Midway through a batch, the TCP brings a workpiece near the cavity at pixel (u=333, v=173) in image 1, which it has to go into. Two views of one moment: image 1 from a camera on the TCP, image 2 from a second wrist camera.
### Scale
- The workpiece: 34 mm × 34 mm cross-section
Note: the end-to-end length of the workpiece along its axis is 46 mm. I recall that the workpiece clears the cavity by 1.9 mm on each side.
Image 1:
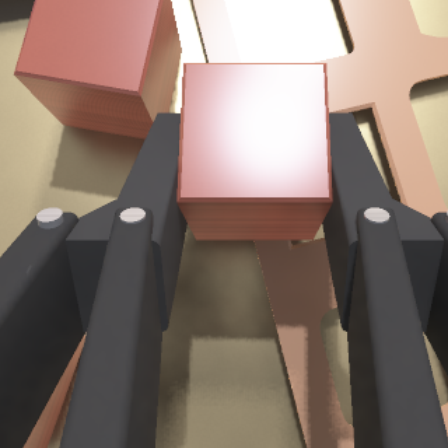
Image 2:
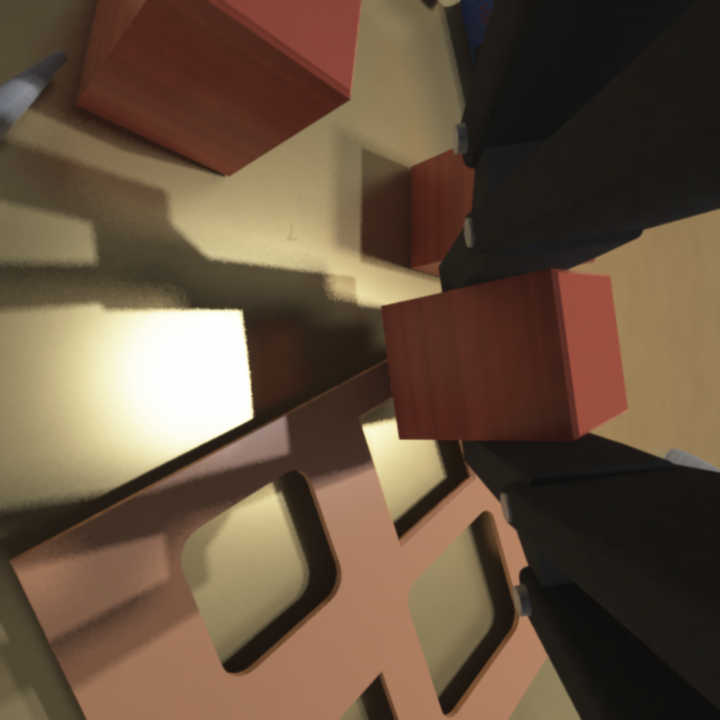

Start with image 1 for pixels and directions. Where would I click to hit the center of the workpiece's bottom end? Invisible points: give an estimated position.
(254, 184)

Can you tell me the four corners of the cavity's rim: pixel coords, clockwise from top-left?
(261, 132), (372, 105), (407, 215), (292, 245)

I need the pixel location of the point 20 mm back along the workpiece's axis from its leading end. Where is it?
(254, 163)

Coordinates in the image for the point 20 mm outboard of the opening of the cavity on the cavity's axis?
(344, 158)

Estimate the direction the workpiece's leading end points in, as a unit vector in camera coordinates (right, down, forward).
[0.00, 0.31, 0.95]

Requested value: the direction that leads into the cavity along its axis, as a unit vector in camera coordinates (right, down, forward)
[-0.03, 0.23, 0.97]

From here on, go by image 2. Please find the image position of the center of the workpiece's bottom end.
(426, 366)

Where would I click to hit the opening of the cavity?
(423, 450)

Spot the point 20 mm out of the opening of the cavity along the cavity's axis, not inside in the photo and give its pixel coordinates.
(480, 455)

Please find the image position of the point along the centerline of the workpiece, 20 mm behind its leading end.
(491, 359)

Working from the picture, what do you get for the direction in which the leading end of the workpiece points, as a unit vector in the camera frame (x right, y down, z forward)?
[-0.73, 0.10, 0.68]

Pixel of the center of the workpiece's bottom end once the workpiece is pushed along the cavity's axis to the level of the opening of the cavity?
(400, 367)

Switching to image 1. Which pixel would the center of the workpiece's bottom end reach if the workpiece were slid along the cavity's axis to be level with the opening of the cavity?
(253, 190)

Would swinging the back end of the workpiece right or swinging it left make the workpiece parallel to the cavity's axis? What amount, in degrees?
2° right

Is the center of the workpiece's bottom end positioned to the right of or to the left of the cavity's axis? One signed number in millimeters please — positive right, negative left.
-25.6

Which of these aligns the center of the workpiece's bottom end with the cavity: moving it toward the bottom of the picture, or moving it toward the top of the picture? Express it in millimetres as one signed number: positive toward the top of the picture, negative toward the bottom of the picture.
5.8

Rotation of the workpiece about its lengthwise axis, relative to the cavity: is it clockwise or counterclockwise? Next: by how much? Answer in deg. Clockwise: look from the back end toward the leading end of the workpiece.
14° clockwise

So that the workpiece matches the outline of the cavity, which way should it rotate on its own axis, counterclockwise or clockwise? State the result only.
Counterclockwise

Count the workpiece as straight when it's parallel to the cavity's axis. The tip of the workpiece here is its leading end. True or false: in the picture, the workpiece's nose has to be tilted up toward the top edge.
True
